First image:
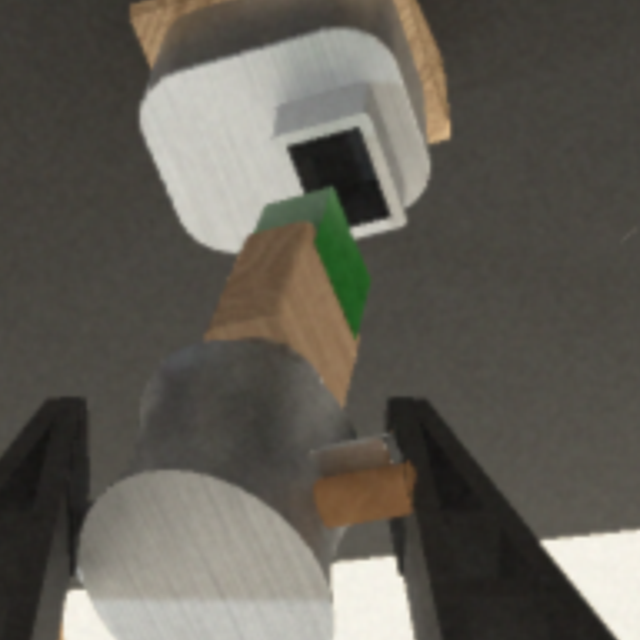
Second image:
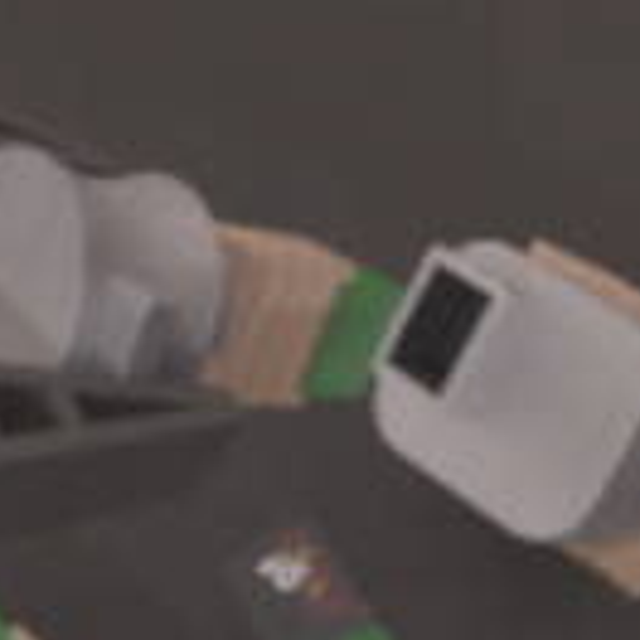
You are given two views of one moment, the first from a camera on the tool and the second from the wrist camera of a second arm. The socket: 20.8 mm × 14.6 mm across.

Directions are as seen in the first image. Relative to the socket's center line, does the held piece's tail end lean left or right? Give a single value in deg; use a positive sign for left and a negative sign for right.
+7
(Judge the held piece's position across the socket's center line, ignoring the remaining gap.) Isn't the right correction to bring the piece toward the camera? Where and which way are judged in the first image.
No
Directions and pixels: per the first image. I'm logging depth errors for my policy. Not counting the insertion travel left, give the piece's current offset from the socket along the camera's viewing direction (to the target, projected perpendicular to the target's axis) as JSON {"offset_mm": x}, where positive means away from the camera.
{"offset_mm": -2.8}
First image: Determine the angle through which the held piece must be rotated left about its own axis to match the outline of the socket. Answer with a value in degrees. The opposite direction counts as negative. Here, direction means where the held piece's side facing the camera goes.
-3
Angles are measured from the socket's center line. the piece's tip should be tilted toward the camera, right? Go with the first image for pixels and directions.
yes
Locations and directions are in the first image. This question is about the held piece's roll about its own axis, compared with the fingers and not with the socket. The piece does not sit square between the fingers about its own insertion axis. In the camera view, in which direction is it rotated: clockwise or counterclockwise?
Counterclockwise
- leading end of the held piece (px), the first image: (318, 239)
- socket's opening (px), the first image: (339, 182)
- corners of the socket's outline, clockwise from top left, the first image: (285, 146), (359, 125), (392, 217), (320, 236)
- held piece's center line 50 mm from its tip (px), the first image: (262, 415)
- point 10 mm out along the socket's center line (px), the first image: (338, 209)
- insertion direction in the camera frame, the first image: [0.09, -0.45, 0.89]
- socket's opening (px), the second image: (438, 329)
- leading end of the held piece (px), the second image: (355, 328)
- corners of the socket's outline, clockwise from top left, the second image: (437, 260), (495, 296), (439, 400), (382, 362)
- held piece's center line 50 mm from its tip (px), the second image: (165, 308)
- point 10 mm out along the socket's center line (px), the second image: (407, 319)
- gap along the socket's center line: 24.8 mm
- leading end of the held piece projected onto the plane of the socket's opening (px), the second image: (435, 352)
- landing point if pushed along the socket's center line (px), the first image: (323, 168)
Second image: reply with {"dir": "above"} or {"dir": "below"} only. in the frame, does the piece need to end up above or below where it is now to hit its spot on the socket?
{"dir": "above"}
